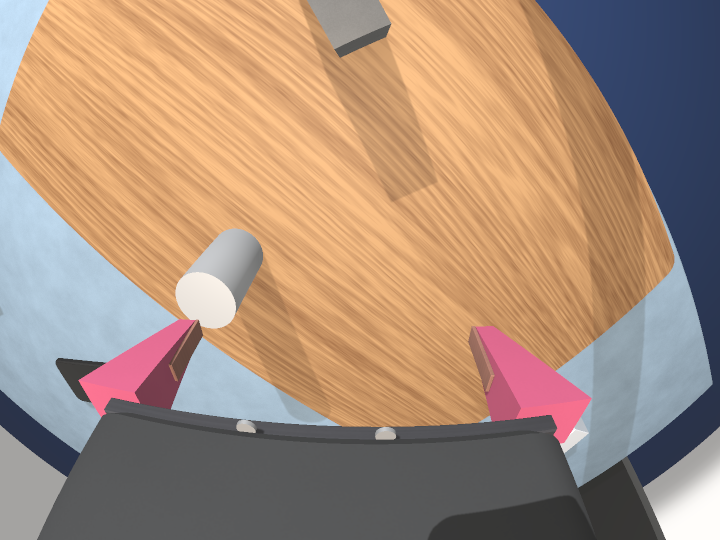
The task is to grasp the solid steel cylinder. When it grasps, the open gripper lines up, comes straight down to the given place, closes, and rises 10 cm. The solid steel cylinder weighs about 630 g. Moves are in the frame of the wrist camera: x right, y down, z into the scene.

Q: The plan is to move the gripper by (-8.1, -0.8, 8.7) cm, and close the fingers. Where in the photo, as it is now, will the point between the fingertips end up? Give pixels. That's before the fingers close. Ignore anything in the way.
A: (217, 294)

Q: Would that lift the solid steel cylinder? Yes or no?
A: Yes
